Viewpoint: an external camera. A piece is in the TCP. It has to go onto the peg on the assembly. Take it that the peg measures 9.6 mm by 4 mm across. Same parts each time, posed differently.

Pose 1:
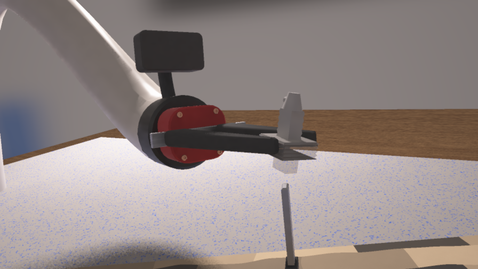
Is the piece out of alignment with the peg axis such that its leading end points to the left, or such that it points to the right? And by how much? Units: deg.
Left, 12 degrees
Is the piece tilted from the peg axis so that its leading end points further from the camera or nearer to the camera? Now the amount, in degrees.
Nearer, 4 degrees
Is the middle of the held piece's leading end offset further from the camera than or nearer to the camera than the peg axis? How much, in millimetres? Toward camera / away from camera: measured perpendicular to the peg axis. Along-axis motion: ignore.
Further, 2.1 mm
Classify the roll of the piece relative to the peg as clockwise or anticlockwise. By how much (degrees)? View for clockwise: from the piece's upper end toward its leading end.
Anticlockwise, 39 degrees
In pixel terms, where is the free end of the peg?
(284,185)

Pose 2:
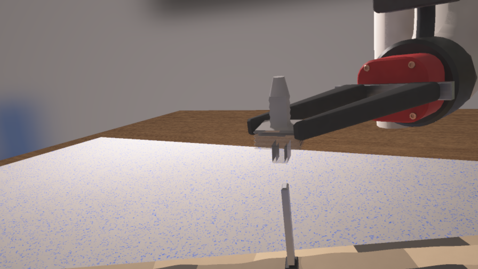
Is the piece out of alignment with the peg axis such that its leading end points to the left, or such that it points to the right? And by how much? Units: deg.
Left, 3 degrees
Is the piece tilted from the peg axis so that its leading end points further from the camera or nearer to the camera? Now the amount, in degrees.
Further, 2 degrees
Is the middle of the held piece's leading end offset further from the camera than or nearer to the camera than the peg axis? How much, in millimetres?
Nearer, 7.8 mm
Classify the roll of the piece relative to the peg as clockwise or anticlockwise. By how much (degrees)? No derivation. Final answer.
Clockwise, 6 degrees
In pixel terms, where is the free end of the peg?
(284,185)

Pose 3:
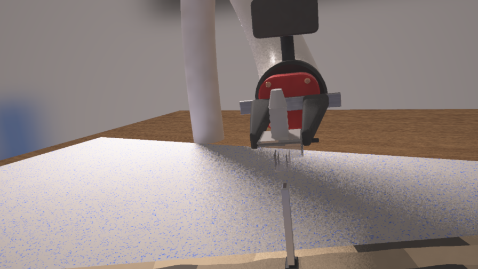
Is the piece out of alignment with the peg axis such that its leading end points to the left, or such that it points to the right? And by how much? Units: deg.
0 degrees
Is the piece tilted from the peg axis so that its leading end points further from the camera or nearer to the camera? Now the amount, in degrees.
0 degrees
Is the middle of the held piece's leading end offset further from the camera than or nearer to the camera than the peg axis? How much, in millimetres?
0.0 mm
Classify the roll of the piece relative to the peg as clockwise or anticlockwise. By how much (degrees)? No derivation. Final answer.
0 degrees
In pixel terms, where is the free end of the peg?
(284,185)
